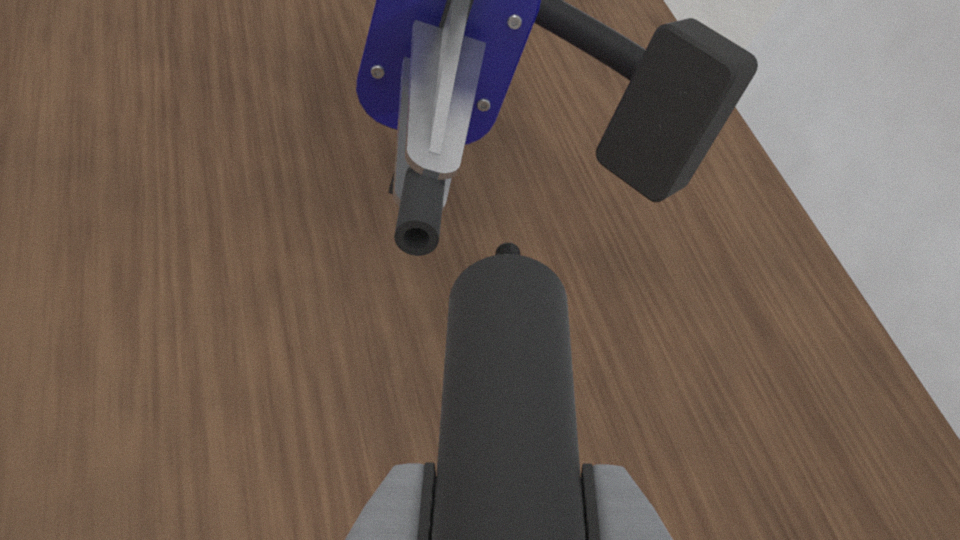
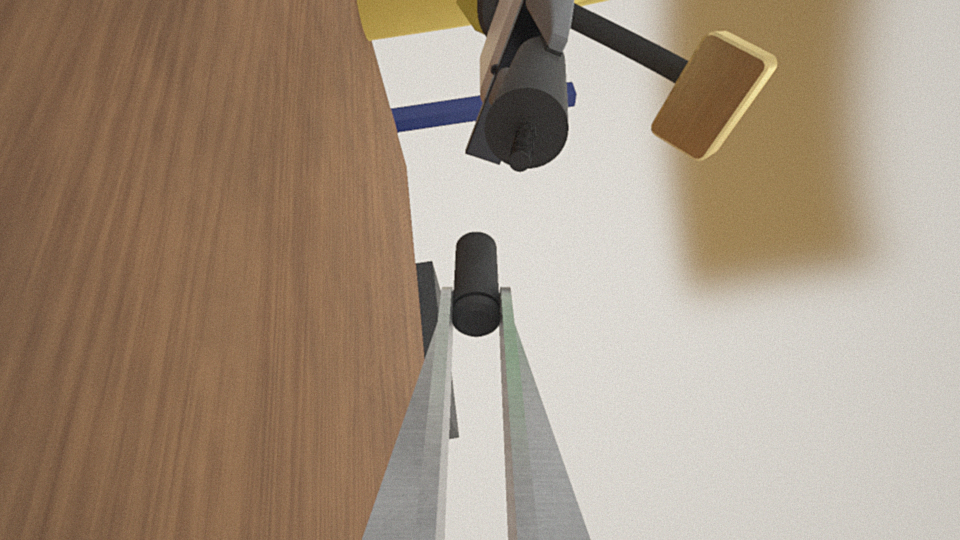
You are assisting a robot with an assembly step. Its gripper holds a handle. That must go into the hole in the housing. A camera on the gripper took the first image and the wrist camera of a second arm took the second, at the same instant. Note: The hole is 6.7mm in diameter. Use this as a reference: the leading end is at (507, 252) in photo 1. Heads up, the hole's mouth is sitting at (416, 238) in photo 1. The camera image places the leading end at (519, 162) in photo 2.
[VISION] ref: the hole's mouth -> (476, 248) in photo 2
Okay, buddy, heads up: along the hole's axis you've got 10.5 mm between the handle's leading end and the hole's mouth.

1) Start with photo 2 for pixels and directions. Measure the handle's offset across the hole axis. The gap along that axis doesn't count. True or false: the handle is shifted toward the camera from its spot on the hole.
True

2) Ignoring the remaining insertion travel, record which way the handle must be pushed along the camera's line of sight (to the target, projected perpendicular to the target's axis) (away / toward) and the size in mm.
Away, 19.0 mm

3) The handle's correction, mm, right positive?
-12.8 mm

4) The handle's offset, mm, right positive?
12.8 mm

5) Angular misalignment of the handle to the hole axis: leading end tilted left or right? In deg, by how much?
left, 9 degrees

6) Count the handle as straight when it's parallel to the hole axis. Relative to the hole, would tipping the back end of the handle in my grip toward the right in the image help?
No

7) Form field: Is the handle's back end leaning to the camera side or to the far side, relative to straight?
The back end leans 4° to the far side.

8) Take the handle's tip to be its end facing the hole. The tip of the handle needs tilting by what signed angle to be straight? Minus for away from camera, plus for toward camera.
-4°
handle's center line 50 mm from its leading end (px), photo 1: (508, 391)
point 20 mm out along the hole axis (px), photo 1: (408, 292)
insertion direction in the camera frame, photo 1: [0.02, -0.65, 0.76]
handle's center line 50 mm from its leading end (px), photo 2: (532, 99)
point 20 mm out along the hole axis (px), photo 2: (476, 207)
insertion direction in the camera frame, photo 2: [0.00, 0.64, -0.77]
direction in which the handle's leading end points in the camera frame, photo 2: [-0.15, 0.58, -0.80]
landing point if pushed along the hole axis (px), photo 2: (522, 183)
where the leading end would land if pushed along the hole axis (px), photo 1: (507, 225)

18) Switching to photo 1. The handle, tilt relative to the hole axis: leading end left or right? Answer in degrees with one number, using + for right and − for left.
1
